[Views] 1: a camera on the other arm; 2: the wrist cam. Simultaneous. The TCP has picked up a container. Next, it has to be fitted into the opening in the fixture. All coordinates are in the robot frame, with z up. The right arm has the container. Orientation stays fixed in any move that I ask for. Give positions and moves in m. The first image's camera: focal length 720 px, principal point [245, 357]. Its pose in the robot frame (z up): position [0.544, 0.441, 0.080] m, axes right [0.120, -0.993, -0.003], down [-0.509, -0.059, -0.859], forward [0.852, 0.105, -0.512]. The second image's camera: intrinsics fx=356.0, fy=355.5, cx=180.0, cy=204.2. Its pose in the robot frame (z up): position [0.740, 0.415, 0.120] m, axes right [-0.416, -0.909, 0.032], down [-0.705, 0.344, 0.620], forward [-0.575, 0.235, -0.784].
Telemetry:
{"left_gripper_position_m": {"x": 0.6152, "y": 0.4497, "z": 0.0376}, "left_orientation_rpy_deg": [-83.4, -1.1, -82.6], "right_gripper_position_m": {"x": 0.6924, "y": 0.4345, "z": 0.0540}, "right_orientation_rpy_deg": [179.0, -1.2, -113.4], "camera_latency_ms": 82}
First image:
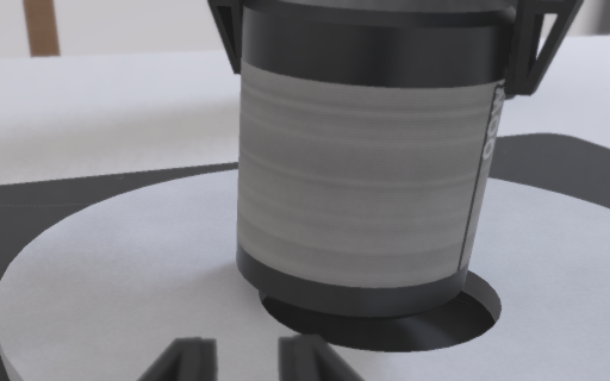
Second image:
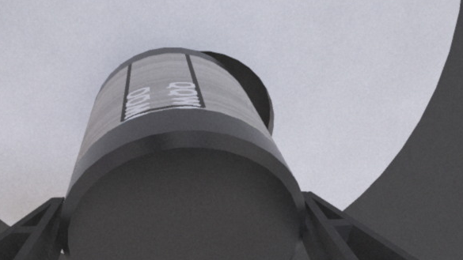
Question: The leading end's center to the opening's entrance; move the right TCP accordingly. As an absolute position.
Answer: {"x": 0.6865, "y": 0.4281, "z": 0.0519}
